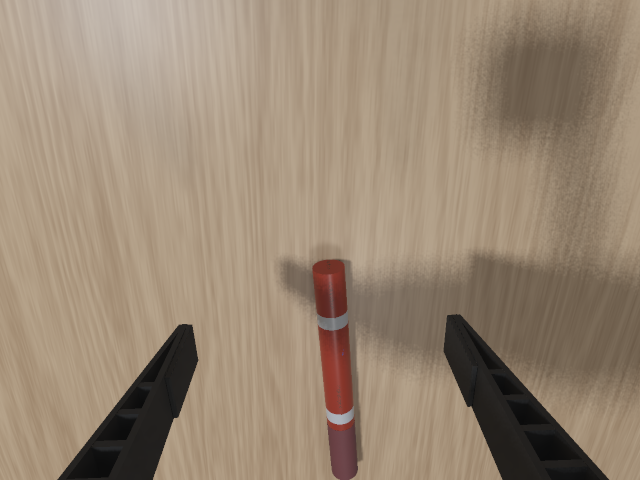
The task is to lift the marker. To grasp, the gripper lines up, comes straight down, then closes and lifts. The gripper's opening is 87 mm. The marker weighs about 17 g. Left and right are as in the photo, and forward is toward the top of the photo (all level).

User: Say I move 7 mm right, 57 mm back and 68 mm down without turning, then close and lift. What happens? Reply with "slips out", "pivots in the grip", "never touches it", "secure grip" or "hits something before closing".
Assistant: secure grip

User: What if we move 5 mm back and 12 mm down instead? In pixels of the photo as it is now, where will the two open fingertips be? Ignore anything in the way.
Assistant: (204, 334) and (434, 325)

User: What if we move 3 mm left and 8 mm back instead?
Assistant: (189, 361) and (433, 352)

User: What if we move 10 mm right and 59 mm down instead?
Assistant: (246, 265) and (432, 258)

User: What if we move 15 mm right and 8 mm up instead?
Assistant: (234, 357) and (496, 347)

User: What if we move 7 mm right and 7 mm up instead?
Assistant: (211, 354) and (470, 345)

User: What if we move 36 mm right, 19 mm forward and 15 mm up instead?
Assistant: (298, 318) and (583, 307)

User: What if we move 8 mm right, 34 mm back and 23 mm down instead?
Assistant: (235, 374) and (440, 367)

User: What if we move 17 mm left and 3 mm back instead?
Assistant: (147, 348) and (395, 339)
